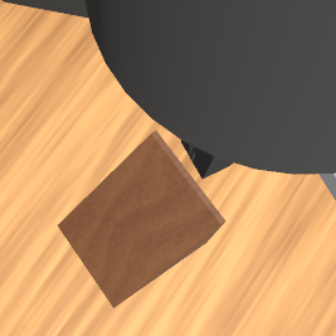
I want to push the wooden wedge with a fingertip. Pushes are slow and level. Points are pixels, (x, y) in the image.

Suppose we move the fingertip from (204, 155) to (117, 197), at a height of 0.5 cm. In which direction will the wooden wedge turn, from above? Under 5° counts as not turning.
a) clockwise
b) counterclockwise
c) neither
b
